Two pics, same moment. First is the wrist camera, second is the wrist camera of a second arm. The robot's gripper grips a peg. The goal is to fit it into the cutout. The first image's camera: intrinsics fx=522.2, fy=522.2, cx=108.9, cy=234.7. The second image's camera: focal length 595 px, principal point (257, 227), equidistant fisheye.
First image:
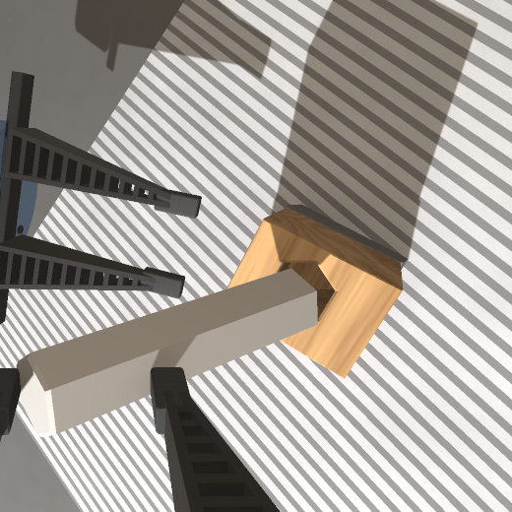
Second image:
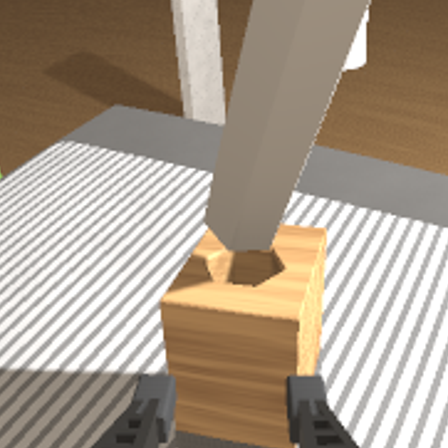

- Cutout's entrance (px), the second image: (243, 263)
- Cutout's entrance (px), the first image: (299, 290)
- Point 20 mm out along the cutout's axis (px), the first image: (291, 302)
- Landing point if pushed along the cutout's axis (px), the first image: (300, 291)
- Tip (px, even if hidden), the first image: (294, 299)
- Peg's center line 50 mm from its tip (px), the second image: (277, 111)
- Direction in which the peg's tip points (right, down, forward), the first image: [0.85, -0.19, 0.50]
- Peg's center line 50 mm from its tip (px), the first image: (194, 337)

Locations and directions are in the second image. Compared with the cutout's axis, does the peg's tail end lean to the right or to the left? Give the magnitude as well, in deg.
Right, 11°

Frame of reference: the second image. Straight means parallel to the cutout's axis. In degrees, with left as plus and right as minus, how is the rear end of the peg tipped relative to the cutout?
-11°
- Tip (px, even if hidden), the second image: (242, 222)

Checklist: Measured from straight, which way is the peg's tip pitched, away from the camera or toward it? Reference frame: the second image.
The tip is pitched 29° away from the camera.

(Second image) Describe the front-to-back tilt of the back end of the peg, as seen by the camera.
Leaning toward the camera
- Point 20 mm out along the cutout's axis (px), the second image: (242, 208)
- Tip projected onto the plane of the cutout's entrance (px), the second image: (244, 263)

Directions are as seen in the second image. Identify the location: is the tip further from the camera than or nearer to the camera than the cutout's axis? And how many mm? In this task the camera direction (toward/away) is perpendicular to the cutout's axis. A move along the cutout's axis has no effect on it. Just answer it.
Further, 0.2 mm
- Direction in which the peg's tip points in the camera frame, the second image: [-0.19, 0.55, 0.81]
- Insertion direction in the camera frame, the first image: [0.47, -0.13, 0.87]
